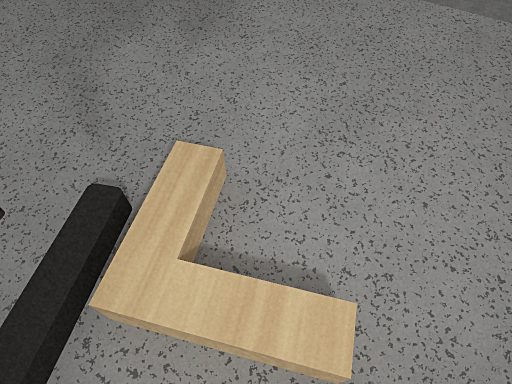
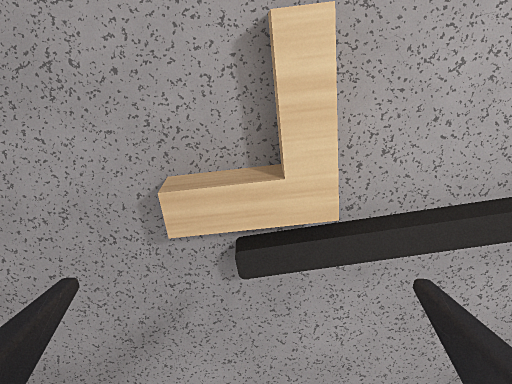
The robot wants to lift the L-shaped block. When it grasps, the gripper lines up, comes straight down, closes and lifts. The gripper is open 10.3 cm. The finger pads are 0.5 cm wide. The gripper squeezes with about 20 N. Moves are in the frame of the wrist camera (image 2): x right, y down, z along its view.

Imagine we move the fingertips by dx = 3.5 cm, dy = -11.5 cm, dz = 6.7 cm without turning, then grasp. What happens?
It's held firmly, and lifts cleanly.

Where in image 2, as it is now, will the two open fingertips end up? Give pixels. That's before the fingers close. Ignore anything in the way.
(217, 16) and (422, 20)

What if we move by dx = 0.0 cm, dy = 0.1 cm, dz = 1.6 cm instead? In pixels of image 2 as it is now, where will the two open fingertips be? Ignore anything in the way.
(101, 275) and (393, 276)

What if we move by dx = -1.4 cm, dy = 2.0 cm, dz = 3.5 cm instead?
(89, 310) and (342, 310)

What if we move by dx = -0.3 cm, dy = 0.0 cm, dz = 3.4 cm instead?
(113, 261) and (368, 262)

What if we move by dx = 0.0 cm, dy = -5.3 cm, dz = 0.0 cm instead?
(78, 109) and (413, 113)

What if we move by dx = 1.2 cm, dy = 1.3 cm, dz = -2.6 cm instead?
(73, 369) and (510, 368)

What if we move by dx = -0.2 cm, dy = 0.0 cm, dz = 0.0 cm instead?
(71, 283) and (405, 284)

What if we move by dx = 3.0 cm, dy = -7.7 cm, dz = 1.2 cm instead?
(184, 46) and (485, 51)
